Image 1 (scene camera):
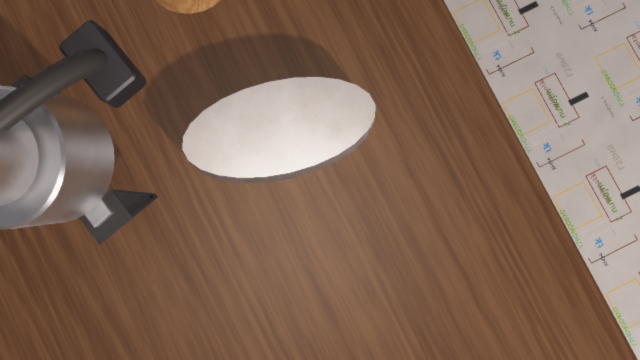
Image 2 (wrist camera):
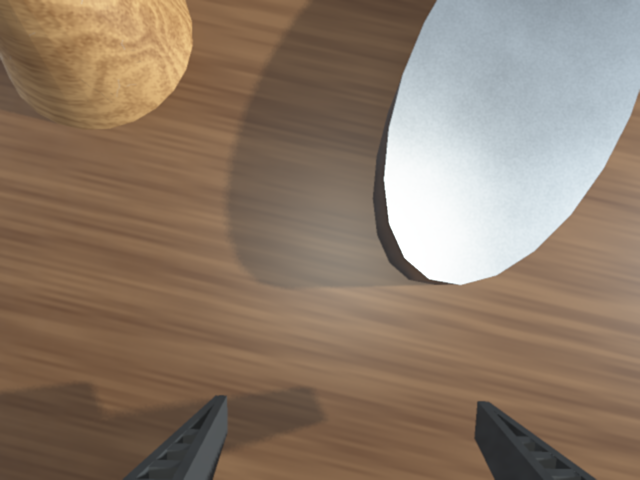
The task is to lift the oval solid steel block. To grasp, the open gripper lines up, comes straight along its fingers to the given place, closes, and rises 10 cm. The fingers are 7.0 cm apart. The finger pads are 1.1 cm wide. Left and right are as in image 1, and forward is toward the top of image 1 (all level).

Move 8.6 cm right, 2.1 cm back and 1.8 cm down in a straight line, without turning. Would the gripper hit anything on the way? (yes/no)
yes
